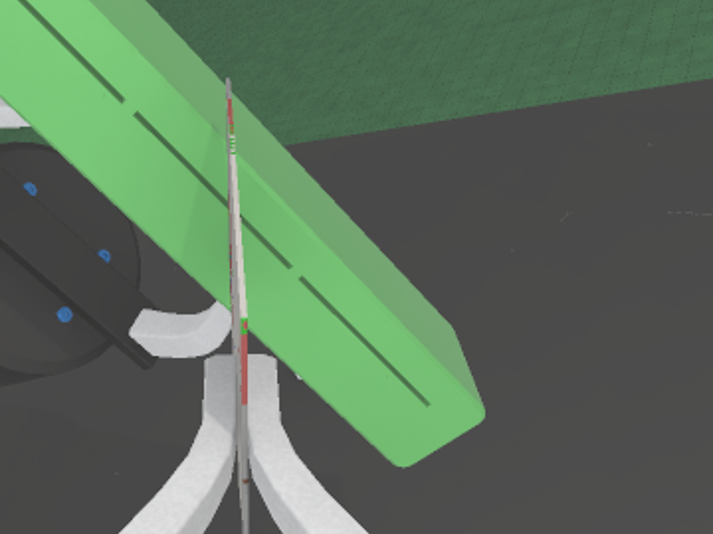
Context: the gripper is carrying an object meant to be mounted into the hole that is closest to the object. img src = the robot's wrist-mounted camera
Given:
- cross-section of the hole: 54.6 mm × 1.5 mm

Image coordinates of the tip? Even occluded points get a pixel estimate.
(229, 187)

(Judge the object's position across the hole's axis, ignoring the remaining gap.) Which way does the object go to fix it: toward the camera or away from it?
Away from the camera, 2.8 mm.

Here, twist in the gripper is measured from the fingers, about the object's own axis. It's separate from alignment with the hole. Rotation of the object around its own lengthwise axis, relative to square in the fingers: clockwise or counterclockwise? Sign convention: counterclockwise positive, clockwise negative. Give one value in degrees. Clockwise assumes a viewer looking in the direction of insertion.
0

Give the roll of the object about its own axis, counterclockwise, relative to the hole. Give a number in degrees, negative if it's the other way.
-41

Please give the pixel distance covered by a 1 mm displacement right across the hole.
4.2

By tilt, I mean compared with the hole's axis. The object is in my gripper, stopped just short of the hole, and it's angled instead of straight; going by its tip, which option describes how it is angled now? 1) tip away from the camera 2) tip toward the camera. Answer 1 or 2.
2

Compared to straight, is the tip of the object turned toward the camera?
Yes

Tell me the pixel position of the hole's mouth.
(216, 194)

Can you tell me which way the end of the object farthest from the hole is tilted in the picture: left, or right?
Right

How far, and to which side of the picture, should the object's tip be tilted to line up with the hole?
2° to the right

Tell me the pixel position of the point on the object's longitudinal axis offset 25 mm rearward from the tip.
(233, 244)

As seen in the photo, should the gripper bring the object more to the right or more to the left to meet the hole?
It should bring it more to the left.

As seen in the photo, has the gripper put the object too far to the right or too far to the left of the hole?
It has put it too far to the right.

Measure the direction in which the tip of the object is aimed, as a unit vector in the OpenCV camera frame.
[-0.02, -0.53, 0.85]

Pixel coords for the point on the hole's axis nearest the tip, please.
(216, 197)

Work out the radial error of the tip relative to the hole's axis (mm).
4.1
